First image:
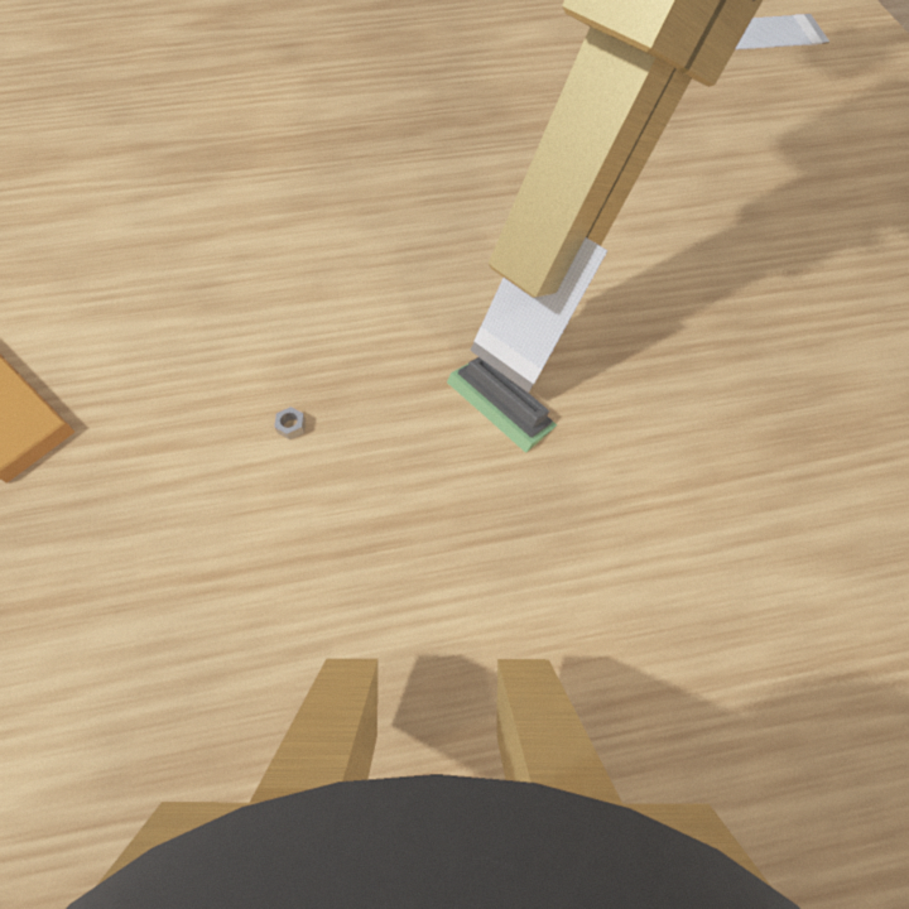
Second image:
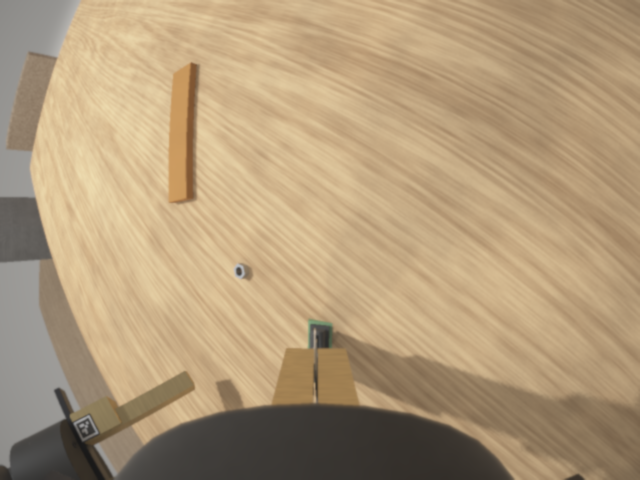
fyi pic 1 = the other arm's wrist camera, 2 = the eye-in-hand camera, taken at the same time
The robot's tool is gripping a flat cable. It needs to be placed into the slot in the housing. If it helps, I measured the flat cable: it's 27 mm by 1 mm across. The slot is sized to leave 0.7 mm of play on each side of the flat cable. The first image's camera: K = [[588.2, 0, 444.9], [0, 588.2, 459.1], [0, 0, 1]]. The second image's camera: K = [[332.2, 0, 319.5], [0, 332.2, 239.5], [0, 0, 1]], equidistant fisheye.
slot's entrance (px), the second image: (316, 357)
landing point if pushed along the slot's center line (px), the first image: (497, 374)
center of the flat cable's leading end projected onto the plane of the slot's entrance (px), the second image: (317, 348)
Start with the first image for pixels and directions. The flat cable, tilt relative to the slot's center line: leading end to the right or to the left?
left
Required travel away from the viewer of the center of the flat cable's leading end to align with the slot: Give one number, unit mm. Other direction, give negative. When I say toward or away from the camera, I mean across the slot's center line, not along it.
-3.0
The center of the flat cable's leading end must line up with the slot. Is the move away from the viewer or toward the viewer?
toward
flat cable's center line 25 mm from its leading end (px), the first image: (530, 309)
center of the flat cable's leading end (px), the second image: (316, 350)
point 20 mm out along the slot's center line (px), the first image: (526, 343)
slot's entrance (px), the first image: (509, 385)
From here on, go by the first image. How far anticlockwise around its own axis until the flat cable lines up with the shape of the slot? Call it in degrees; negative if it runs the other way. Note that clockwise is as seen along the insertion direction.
-4.9
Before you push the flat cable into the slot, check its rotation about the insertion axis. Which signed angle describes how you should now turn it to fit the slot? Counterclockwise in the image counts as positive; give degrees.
-4.9°
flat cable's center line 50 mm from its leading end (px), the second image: (316, 388)
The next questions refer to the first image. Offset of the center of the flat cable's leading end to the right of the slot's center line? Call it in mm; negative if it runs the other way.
-5.1
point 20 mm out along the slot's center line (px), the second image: (306, 371)
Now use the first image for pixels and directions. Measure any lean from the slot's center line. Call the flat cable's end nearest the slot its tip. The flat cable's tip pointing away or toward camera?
toward
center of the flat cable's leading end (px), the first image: (499, 370)
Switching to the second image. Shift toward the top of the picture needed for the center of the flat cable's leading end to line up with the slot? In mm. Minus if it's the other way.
-5.9
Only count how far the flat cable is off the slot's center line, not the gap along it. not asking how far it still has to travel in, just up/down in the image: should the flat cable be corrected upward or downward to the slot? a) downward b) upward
a
